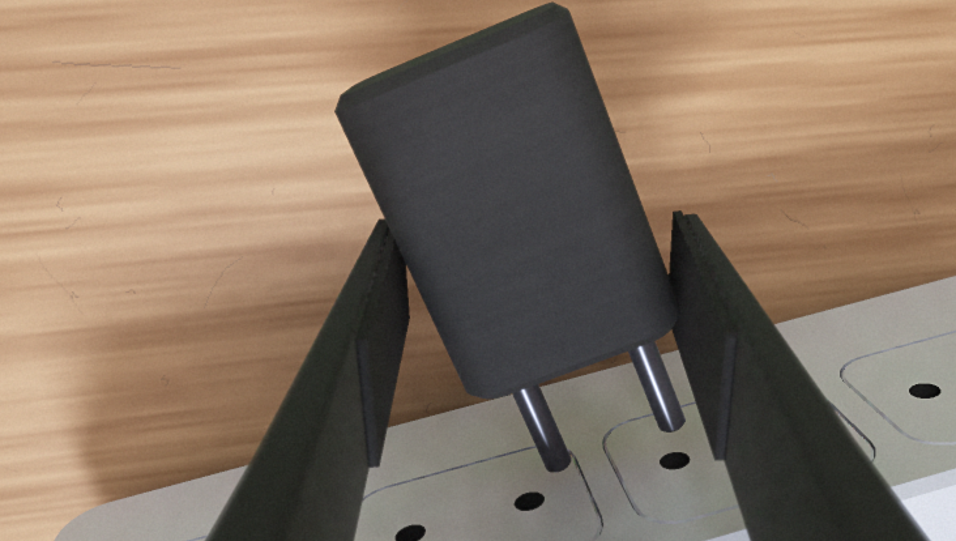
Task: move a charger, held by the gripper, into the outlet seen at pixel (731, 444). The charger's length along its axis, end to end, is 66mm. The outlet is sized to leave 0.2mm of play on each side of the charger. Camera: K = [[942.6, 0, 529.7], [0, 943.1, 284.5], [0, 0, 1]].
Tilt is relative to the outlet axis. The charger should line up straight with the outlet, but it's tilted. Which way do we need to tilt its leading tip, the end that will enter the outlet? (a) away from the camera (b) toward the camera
a
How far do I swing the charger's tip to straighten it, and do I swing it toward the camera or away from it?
2°, away from the camera
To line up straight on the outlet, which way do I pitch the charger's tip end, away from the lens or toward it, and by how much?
Away from the lens, 2°
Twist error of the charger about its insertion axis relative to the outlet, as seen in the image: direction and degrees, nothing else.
clockwise 10°
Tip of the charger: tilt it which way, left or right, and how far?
11° to the left
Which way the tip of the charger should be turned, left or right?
It should be turned to the left.
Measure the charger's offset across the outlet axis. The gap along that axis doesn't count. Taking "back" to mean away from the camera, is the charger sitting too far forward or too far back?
too far forward
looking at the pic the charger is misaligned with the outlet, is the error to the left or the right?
to the left
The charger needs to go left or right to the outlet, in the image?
Right
